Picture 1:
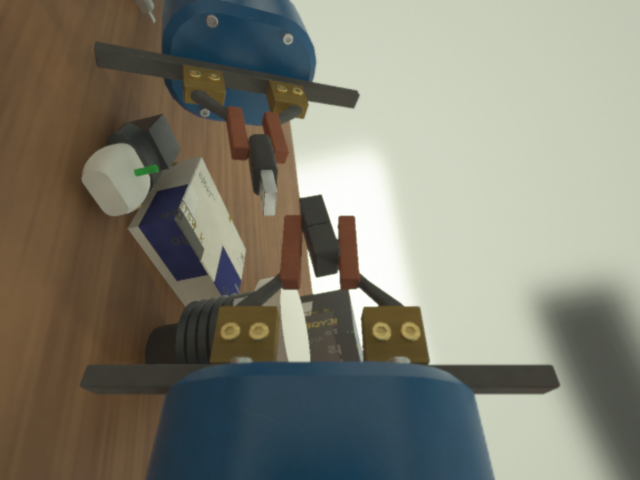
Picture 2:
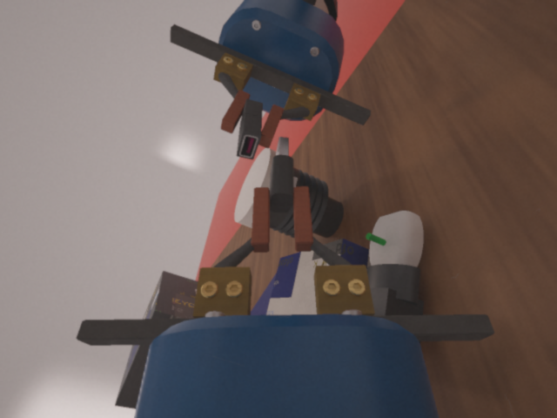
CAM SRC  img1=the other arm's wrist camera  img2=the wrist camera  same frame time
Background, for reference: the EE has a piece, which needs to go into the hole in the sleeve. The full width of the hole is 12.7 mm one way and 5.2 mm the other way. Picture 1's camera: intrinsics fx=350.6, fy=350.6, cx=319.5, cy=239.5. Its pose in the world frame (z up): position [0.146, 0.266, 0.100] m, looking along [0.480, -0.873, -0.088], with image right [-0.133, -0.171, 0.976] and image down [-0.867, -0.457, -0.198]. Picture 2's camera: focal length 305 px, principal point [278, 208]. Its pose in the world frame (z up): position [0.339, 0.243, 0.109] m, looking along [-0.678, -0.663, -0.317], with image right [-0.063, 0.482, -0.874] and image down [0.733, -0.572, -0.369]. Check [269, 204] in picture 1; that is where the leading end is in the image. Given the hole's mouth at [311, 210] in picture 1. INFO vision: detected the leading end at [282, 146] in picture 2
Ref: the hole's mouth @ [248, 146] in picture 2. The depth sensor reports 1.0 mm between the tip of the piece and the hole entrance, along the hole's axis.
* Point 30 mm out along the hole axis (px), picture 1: [295, 158]
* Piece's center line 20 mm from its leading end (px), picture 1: [262, 168]
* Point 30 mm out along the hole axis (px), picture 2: [244, 197]
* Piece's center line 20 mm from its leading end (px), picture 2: [281, 179]
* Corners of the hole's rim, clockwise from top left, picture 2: [245, 135], [257, 138], [250, 156], [240, 154]
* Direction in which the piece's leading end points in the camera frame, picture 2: [0.02, -0.84, 0.54]
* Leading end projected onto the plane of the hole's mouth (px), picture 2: [282, 144]
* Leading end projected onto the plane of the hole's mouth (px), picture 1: [270, 206]
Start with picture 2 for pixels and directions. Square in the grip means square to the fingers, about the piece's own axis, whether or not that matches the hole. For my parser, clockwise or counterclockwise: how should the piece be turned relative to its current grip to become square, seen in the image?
counterclockwise
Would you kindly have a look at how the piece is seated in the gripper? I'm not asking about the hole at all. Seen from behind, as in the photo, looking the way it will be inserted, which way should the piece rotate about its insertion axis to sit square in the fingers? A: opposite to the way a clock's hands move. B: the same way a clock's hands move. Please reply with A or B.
A
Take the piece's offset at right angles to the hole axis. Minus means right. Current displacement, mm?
-15.9 mm
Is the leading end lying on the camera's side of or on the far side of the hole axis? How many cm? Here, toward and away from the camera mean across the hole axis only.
0.24 cm to the camera's side
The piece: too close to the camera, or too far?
Too close
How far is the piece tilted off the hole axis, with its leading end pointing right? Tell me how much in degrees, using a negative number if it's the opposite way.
1
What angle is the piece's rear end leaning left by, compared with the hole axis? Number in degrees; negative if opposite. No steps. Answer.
1
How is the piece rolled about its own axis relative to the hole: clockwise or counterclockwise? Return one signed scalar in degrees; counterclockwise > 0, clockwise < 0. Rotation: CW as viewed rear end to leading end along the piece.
10
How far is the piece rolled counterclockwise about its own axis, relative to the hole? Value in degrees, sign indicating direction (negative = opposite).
10
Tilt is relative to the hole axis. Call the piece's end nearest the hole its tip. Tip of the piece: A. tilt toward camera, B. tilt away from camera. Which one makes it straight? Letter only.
B
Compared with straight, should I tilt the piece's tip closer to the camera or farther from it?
Farther from the camera.
